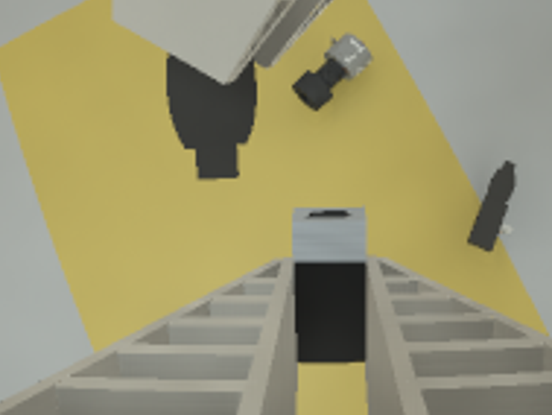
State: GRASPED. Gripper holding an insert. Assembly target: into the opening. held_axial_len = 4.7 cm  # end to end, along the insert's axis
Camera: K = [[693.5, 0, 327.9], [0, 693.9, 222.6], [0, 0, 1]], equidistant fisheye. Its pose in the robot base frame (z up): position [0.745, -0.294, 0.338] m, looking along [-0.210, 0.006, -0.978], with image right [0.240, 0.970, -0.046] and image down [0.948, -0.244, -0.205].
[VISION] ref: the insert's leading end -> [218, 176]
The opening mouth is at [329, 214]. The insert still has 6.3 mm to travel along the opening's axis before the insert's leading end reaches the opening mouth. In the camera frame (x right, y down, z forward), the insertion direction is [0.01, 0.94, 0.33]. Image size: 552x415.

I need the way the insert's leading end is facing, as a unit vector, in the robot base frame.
[0.76, -0.21, -0.62]
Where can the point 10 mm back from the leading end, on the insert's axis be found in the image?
[213, 110]
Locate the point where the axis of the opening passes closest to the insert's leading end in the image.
[328, 173]
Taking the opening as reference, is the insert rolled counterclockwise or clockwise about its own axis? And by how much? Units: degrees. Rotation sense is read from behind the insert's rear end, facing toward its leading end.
Unclear from this view: somewhere between 16° clockwise and 17° counterclockwise. A closer look or another angle would help.
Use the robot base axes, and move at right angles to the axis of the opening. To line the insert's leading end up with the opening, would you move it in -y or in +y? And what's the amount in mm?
+y, 16 mm
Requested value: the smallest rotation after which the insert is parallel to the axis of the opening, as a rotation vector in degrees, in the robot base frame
[-1, -7, 0]
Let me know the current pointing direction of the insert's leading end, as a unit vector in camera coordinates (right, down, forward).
[0.01, 0.90, 0.44]
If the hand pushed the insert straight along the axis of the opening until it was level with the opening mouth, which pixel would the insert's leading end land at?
[221, 217]
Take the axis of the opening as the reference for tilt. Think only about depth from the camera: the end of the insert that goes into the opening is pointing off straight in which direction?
Away from the camera
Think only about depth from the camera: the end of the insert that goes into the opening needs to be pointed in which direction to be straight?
Toward the camera
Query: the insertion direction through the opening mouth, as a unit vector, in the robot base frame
[0.83, -0.21, -0.52]
